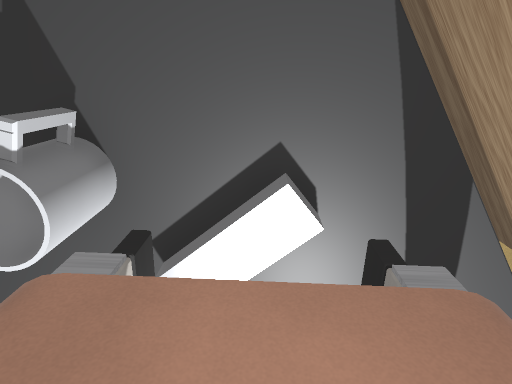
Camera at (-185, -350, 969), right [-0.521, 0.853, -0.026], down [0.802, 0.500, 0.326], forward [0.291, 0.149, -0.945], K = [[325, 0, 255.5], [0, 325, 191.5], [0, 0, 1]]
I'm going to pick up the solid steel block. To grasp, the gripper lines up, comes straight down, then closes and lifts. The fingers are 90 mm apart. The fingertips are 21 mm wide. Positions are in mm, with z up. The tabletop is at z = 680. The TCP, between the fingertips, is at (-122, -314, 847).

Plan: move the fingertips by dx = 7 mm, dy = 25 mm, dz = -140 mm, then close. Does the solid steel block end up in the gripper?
No.

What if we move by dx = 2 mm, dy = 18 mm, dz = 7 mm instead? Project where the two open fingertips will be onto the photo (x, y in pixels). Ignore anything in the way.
(185, 288) and (400, 297)

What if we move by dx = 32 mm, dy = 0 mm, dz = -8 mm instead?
(131, 295) and (318, 303)

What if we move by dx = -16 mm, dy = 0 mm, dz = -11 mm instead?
(177, 215) and (379, 223)

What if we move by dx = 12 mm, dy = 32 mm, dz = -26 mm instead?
(213, 274) and (383, 281)

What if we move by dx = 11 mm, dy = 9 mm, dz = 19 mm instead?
(147, 310) and (379, 320)

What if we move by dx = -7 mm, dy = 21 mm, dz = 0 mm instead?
(204, 265) and (413, 273)

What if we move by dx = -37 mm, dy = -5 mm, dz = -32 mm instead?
(199, 160) and (385, 167)

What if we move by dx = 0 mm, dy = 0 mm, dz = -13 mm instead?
(162, 241) and (355, 248)
